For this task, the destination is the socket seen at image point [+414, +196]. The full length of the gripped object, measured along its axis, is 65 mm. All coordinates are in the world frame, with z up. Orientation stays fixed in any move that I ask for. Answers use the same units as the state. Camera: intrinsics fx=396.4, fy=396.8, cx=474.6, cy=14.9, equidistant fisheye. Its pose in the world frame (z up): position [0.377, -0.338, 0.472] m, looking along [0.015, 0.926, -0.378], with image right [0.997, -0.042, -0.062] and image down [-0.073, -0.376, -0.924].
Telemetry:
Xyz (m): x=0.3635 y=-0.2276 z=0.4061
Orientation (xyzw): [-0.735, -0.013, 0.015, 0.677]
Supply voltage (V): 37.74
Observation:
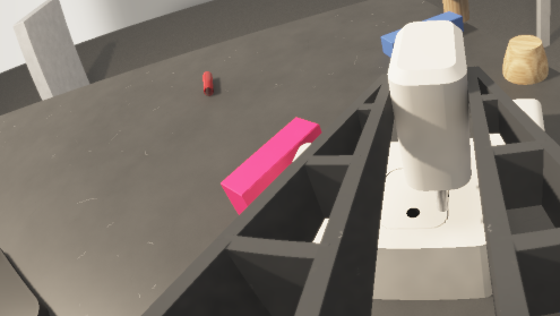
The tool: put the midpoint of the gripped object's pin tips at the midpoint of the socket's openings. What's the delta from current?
x=-0.0136 y=0.0086 z=-0.0124
